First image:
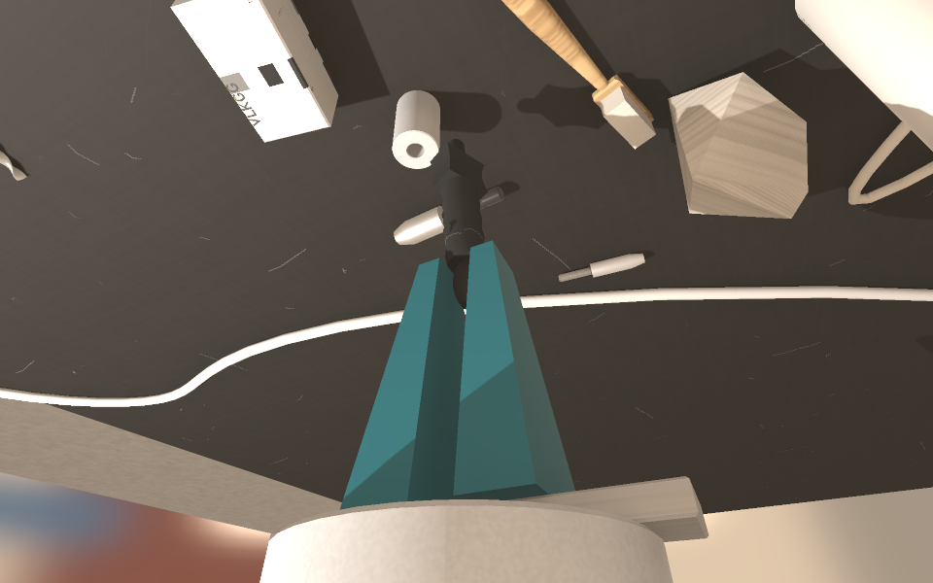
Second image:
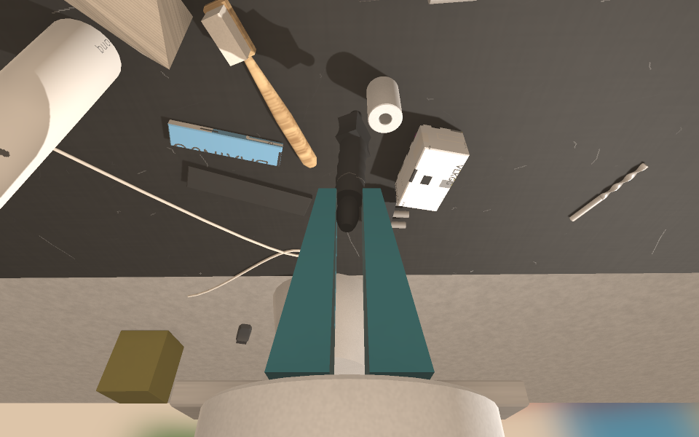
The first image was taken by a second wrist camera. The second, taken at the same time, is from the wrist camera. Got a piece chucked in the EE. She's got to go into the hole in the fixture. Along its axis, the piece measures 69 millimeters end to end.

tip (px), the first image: (455, 145)
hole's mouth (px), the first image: (415, 151)
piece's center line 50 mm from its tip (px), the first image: (465, 252)
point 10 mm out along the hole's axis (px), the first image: (414, 169)
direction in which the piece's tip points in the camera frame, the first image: [-0.07, -0.79, 0.61]
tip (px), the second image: (355, 115)
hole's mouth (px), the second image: (385, 119)
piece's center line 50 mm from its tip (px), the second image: (349, 190)
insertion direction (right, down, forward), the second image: [0.00, -0.76, 0.64]
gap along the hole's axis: 1.8 mm
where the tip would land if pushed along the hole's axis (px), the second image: (355, 113)
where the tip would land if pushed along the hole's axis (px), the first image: (455, 142)
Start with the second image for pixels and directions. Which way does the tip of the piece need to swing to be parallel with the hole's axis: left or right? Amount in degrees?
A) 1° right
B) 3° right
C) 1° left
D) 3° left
D
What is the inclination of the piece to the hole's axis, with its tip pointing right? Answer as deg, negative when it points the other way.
+3
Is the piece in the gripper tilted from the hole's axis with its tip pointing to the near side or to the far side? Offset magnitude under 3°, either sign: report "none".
none
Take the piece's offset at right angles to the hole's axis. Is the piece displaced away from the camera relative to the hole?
No
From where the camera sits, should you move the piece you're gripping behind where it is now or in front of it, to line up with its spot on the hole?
Behind
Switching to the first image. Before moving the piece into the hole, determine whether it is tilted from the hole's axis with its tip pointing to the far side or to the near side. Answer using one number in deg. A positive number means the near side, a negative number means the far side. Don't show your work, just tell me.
-1
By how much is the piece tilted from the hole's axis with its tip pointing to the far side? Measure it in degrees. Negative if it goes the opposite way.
+1
